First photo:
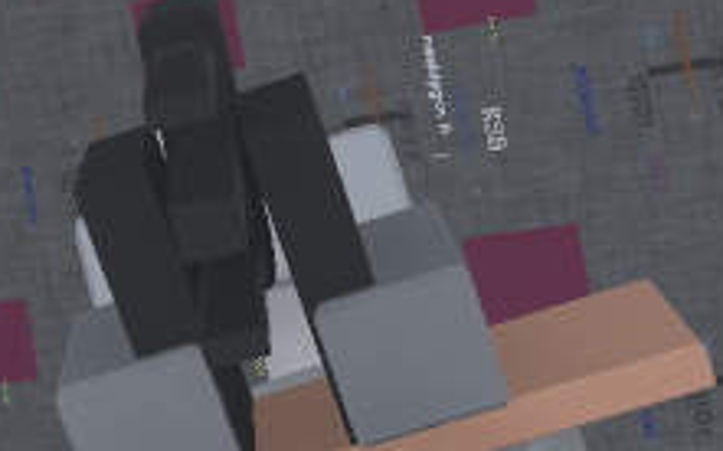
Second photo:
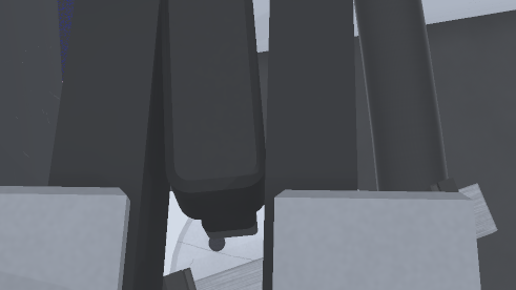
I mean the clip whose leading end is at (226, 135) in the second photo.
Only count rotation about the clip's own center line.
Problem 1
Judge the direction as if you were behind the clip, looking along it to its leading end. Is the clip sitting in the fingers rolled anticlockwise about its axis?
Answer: Yes

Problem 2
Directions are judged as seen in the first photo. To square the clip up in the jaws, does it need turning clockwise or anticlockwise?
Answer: Anticlockwise

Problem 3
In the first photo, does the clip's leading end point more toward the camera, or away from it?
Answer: Toward

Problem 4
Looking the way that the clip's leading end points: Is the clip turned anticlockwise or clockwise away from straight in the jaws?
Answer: Anticlockwise

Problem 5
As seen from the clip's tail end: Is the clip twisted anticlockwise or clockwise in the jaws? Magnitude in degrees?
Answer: Anticlockwise, 6°
